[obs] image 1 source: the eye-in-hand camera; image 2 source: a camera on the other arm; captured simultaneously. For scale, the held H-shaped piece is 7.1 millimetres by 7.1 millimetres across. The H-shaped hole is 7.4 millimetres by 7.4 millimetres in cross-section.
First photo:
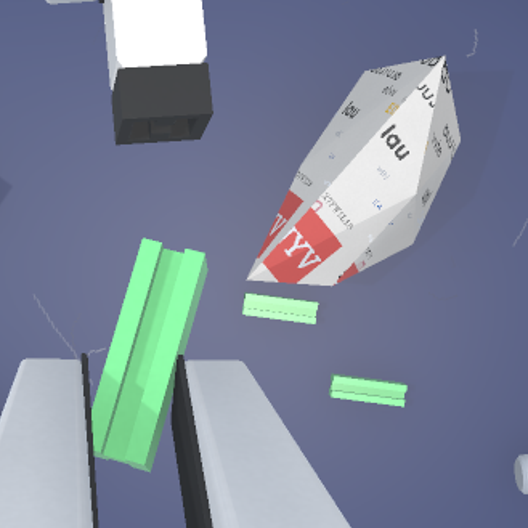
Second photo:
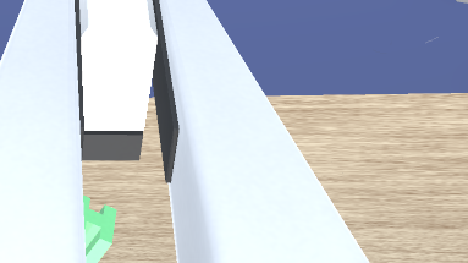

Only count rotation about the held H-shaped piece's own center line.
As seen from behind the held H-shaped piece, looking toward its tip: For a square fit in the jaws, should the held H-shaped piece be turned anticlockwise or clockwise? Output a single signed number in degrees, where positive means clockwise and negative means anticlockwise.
11.5
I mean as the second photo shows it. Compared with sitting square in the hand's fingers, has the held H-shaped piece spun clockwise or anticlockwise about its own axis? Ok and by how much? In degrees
Clockwise, 11.5 degrees
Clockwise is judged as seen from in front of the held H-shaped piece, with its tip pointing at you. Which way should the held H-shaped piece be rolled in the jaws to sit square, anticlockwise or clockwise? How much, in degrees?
Anticlockwise, 11.5 degrees
